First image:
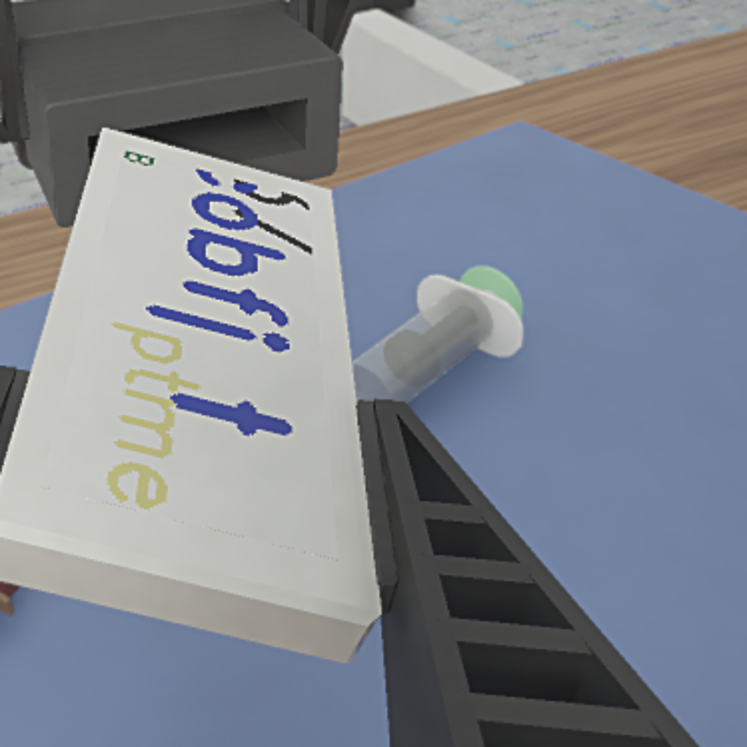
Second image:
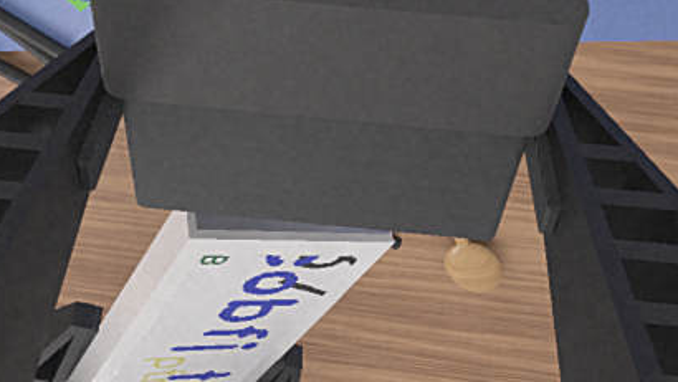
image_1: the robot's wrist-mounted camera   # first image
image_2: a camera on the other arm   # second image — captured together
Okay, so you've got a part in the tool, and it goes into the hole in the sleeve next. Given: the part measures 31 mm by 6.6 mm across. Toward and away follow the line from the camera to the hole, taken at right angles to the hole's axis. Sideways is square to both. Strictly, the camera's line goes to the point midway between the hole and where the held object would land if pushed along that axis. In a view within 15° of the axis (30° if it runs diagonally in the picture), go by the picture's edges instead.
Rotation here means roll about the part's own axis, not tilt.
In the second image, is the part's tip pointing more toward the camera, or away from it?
Toward

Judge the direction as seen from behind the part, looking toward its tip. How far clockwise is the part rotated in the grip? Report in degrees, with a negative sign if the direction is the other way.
+12

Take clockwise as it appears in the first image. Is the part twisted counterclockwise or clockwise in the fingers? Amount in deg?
12° clockwise
